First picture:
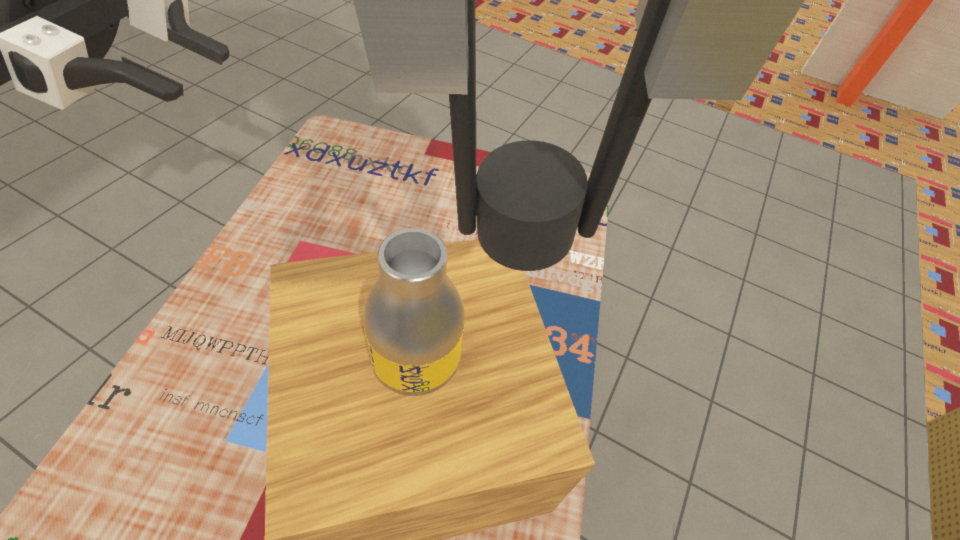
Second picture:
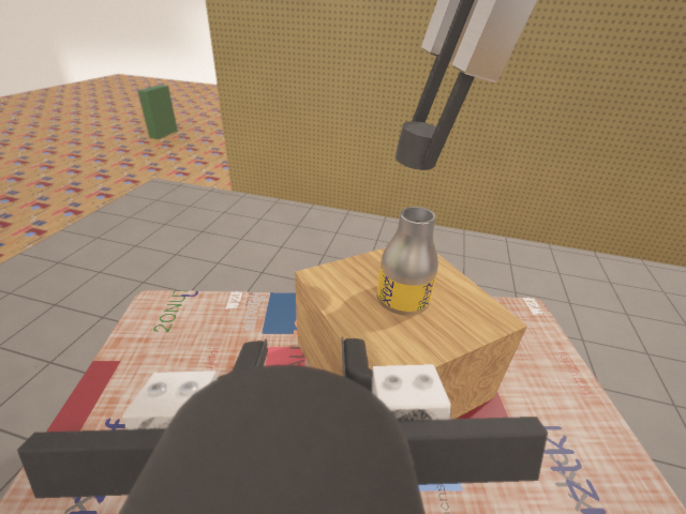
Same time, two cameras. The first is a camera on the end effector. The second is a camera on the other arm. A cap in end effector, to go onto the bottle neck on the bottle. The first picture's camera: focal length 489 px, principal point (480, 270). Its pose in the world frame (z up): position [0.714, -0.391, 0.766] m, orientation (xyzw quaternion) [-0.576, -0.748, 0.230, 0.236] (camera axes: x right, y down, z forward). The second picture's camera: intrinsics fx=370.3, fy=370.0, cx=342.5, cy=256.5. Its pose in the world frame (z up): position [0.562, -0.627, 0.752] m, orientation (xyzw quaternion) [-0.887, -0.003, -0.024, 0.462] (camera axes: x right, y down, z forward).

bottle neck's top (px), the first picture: (412, 252)
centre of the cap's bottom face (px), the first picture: (525, 231)
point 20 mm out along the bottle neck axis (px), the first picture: (411, 208)
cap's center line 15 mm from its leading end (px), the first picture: (529, 195)
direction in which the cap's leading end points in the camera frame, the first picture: [0.00, 0.55, 0.84]
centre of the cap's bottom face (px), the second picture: (414, 160)
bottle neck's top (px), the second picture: (418, 214)
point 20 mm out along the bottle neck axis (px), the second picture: (423, 184)
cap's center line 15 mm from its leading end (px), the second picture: (421, 138)
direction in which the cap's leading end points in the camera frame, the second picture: [-0.15, 0.77, 0.62]
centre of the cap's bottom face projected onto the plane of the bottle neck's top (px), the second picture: (410, 191)
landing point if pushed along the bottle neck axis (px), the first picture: (514, 278)
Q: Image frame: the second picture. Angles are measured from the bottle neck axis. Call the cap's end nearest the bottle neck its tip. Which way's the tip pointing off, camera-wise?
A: Away from the camera.
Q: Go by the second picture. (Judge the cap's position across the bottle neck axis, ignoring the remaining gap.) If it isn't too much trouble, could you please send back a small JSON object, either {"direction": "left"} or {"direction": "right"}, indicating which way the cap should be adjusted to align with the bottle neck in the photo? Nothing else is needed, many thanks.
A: {"direction": "right"}
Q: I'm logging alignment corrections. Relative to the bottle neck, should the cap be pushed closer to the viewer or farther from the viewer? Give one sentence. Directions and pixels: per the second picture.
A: It should be pushed closer to the viewer.
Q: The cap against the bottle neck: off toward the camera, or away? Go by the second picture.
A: away
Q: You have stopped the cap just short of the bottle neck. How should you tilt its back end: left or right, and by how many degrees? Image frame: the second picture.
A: Left, 6.7°
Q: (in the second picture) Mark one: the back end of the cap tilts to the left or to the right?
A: right
